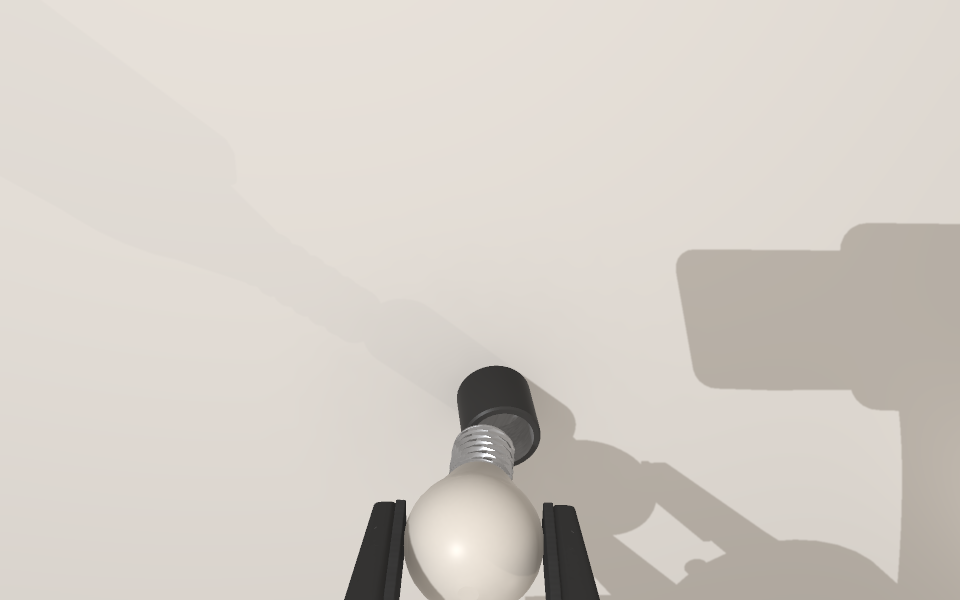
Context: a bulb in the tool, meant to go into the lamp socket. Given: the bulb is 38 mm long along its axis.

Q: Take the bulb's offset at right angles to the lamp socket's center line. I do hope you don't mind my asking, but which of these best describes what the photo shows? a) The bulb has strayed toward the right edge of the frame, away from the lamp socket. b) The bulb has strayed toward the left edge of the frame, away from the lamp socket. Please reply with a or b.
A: b
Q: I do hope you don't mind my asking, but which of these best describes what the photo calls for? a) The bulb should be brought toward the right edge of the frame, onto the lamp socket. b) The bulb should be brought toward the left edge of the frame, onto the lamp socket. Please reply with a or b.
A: a
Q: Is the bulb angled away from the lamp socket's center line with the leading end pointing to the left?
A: No
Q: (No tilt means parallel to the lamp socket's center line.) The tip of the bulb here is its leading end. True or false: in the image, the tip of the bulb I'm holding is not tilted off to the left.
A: True
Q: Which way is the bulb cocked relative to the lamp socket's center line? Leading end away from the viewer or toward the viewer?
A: Away
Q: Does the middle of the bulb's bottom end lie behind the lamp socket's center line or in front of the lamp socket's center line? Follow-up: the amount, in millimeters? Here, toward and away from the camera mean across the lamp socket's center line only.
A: 0.8 mm in front
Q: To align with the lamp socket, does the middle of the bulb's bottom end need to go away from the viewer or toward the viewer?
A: Away
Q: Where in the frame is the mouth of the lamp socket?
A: (502, 439)
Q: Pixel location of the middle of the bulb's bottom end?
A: (483, 448)
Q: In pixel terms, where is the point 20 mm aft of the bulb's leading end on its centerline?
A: (476, 518)
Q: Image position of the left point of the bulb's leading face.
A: (454, 450)
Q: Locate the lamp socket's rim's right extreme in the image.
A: (533, 433)
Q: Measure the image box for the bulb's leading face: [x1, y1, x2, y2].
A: [453, 423, 513, 472]
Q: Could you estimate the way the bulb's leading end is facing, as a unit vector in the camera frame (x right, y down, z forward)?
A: [0.07, -0.47, 0.88]
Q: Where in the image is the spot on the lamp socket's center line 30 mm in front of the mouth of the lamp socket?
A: (524, 551)
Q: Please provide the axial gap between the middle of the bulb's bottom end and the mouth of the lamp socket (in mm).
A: 2.6
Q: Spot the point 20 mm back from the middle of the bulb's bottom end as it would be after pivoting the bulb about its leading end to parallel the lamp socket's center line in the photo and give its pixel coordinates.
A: (495, 521)
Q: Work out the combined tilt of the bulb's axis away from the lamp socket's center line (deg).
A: 10
